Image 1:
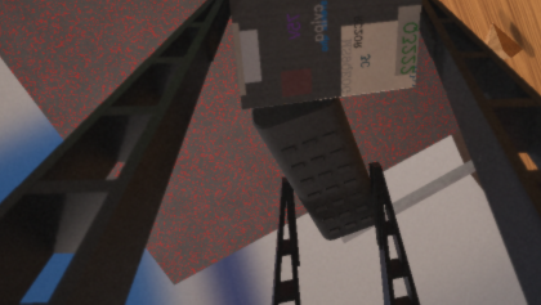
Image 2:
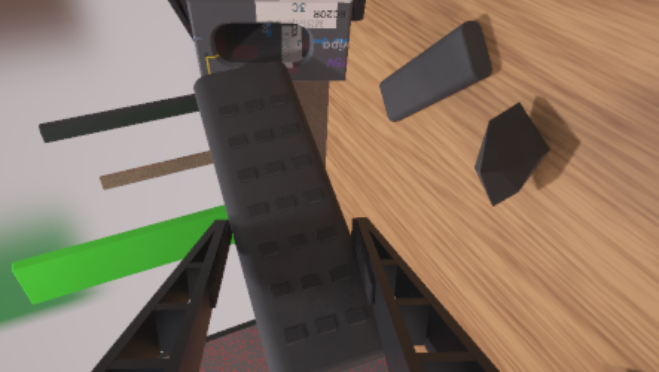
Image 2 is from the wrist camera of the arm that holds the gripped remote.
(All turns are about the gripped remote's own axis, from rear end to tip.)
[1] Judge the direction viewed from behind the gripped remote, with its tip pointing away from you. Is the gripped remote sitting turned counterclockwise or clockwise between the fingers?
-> Clockwise
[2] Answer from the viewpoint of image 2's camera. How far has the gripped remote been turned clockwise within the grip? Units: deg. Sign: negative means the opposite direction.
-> 2
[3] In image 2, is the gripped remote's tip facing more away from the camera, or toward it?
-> Away
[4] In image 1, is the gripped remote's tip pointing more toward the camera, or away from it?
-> Toward
